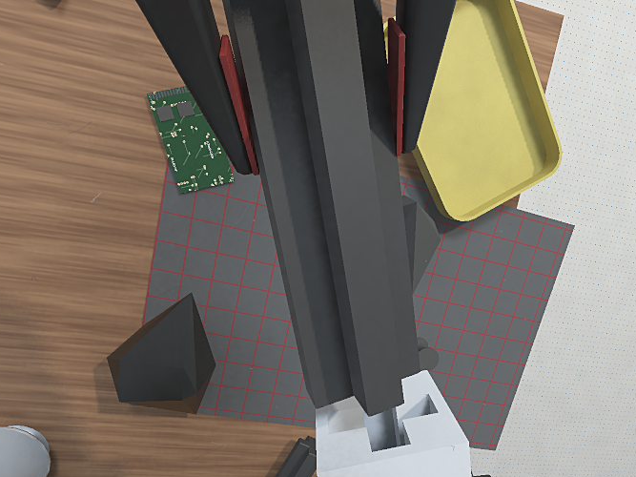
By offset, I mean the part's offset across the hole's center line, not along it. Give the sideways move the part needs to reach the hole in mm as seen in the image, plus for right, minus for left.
+3 mm
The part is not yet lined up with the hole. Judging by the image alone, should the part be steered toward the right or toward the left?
Toward the right
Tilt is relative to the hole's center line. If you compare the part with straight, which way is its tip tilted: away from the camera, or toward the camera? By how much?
Away from the camera, 2.1 degrees
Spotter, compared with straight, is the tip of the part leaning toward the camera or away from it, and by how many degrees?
Away from the camera, 2.1°
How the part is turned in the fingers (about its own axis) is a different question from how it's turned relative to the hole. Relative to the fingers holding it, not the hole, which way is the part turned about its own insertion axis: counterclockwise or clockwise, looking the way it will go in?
Counterclockwise
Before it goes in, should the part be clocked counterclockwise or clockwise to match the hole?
clockwise
